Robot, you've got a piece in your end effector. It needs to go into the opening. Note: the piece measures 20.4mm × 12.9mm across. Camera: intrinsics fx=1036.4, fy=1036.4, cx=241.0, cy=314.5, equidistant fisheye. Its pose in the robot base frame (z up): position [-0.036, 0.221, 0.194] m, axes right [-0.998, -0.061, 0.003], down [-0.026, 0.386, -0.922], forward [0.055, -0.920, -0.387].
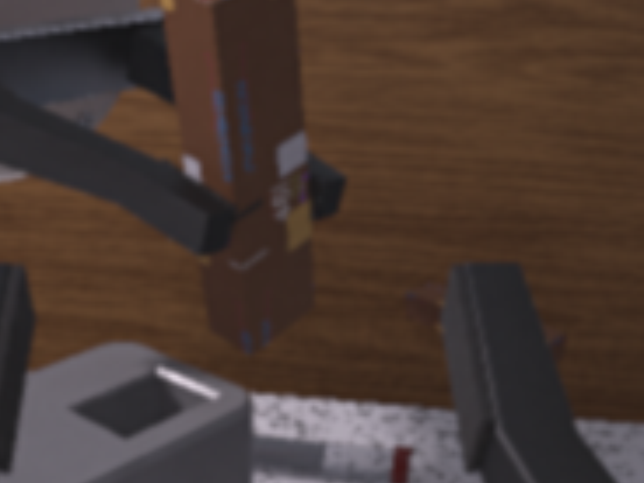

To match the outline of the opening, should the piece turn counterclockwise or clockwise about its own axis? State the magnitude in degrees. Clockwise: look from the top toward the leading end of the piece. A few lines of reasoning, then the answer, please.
Across its leading end, its midline runs from (230, 343) to (293, 294)
Matched to the opening, that would run from (231, 344) to (292, 294)
So it's rolled about 2° clockwise
Final answer: 2 degrees counterclockwise
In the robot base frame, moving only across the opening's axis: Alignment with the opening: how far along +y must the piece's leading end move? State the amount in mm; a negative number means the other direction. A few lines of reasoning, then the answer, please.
Move right ≈ -25.3 mm, along [-1.00, -0.10, 0.00]
Move to the far side ≈ -23.9 mm, along [0.10, -1.00, 0.00]
y: -25.3 × -0.1 + -23.9 × -1.0 = 26.4 mm
Final answer: 26.4
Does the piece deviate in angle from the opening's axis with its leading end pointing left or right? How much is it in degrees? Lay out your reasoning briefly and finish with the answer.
Leading end at (262, 318)
50 mm back along its center line: (242, 123)
If it were straight, that would be at (265, 92)
The difference has a component of 26.2 px left
At about 5.07 px/mm, that's 26.2 / 5.07 = 5.2 mm
Its top leans asin(5.2 / 50) = 6° that way, so its leading end points right
Final answer: 6 degrees right
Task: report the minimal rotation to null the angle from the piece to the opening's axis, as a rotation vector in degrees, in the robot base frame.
[19, -4, 0]
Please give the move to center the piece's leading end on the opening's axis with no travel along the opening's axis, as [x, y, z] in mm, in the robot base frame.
[22.8, 26.3, 0.0]
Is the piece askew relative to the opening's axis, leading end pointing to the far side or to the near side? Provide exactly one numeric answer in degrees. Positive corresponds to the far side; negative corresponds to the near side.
19
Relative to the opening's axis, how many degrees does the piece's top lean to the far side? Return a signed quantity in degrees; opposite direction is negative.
-19
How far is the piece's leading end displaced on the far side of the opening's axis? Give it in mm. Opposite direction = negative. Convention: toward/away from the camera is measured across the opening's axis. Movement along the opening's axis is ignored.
23.9
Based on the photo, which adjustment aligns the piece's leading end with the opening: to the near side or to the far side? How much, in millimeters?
23.9 mm to the near side
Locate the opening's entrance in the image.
(143, 401)
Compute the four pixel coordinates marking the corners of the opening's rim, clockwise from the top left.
(71, 408), (159, 370), (215, 394), (126, 436)
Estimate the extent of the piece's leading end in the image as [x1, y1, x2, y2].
[209, 283, 315, 356]
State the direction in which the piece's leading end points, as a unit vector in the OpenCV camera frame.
[0.09, 0.74, 0.66]
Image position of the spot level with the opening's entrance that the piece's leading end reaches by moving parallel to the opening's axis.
(262, 350)
